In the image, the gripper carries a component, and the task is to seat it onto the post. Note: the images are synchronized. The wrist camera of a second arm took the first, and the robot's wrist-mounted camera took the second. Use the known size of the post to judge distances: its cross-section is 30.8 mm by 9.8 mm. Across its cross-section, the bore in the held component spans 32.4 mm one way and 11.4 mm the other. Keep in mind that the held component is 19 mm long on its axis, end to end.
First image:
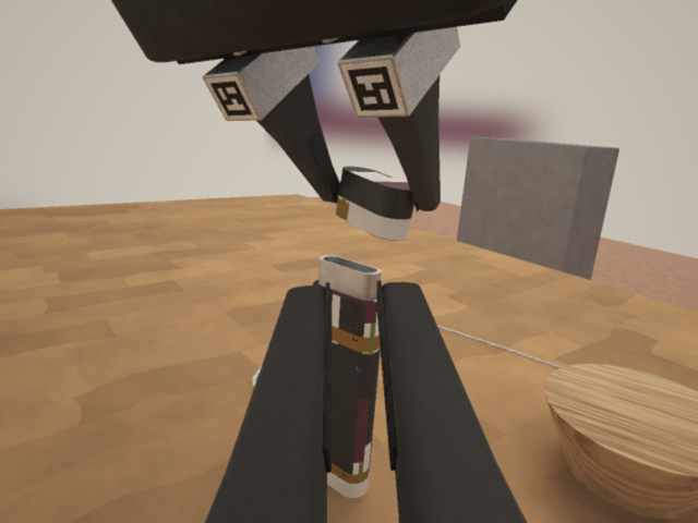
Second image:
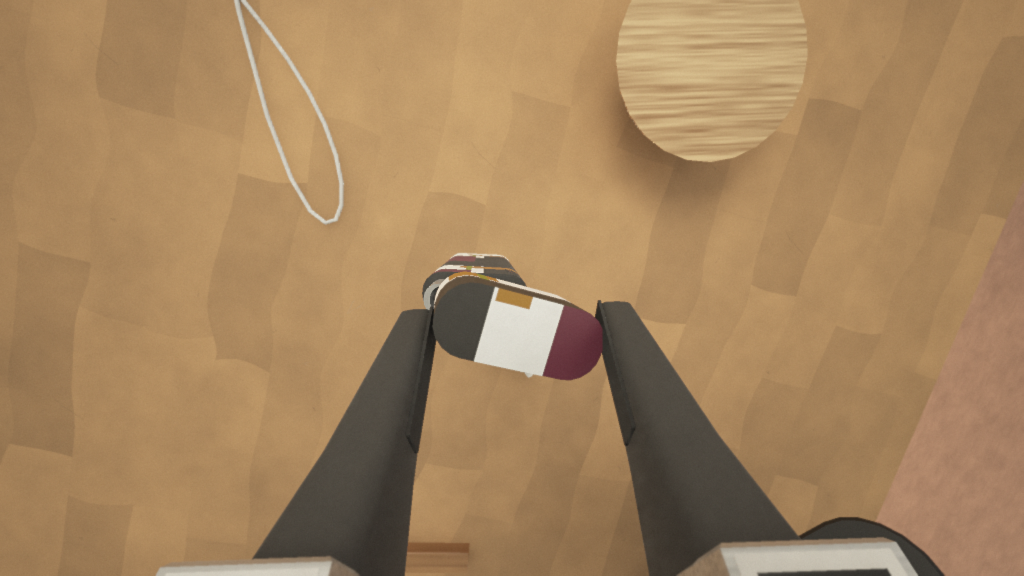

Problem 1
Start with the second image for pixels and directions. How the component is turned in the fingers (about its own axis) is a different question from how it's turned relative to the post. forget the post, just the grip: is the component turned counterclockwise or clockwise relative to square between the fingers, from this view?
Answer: clockwise

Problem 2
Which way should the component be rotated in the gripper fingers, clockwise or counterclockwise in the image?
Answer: Counterclockwise

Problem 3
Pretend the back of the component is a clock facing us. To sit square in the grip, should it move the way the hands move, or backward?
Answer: It should move backward, 19°.

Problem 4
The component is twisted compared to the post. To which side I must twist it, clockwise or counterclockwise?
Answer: Counterclockwise

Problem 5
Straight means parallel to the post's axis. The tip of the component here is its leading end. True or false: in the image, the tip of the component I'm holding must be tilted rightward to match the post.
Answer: True

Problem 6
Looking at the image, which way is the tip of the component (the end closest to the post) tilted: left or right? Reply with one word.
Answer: left

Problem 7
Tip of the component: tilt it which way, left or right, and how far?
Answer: 7° to the right

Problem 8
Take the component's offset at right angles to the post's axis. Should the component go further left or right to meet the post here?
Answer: left

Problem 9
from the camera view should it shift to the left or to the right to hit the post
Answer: to the left

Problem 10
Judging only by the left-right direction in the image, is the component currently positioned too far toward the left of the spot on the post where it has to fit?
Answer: No
